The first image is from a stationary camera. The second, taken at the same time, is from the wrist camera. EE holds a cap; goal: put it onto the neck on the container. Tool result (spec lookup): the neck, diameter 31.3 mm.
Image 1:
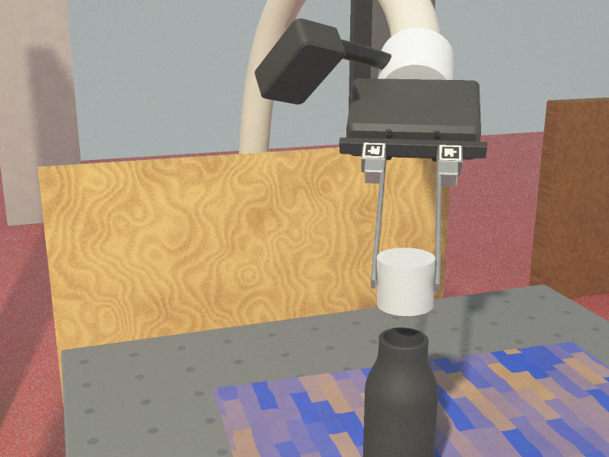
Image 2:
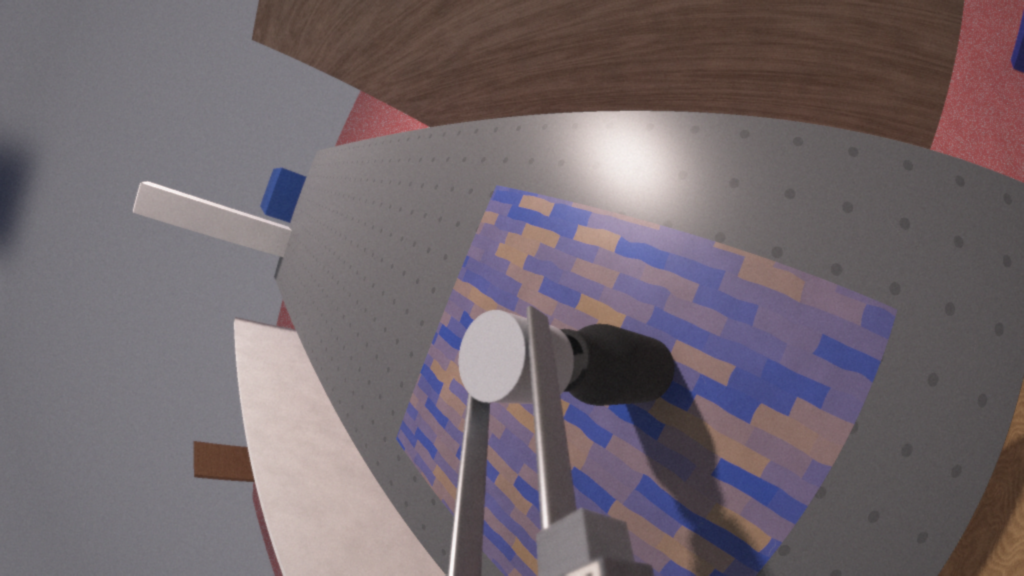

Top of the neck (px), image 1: [403, 337]
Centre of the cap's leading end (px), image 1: [405, 304]
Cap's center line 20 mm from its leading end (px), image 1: [405, 275]
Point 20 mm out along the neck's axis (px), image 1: [404, 308]
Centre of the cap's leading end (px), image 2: [540, 364]
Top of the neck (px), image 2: [561, 359]
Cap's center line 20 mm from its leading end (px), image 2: [509, 359]
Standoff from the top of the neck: 20.6 mm
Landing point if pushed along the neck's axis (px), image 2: [566, 367]
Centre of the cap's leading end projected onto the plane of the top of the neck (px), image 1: [403, 334]

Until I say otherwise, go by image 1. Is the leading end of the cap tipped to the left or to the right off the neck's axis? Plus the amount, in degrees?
1° right

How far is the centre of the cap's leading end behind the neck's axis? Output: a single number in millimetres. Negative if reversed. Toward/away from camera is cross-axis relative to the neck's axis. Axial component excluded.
4.6

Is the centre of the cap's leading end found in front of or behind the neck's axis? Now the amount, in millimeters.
4.6 mm behind
